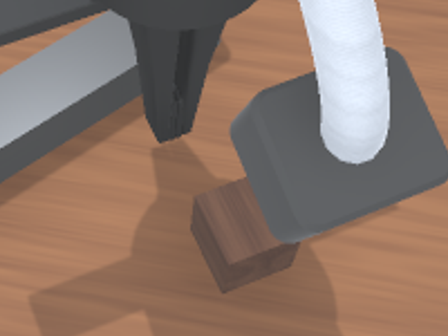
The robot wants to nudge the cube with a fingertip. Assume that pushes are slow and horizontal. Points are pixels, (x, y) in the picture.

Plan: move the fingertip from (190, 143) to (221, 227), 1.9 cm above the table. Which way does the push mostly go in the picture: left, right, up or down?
down

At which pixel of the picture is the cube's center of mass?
(243, 232)

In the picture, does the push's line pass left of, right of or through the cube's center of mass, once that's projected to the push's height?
Left of it

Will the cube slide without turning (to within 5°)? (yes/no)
no
